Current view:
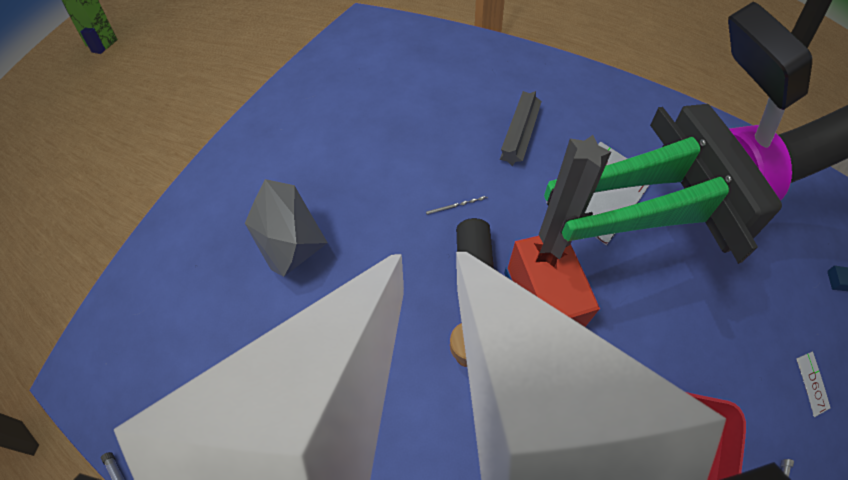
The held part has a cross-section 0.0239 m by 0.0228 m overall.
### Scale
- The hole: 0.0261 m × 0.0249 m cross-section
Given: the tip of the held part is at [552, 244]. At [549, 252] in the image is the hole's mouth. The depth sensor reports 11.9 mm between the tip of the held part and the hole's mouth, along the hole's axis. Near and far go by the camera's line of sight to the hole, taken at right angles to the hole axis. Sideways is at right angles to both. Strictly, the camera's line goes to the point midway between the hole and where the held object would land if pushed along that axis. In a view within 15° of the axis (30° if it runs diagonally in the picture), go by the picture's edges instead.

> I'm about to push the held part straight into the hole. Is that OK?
Yes. It's lined up and straight, so guide it straight in.

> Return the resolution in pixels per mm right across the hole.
1.4

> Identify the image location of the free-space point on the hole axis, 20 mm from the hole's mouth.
[555, 238]

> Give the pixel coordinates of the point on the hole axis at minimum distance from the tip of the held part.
[553, 244]

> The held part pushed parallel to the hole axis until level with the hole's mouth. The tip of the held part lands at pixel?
[549, 253]

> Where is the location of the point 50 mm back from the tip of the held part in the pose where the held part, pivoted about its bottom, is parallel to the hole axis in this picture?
[570, 201]

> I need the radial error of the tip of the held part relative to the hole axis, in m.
0.0002 m
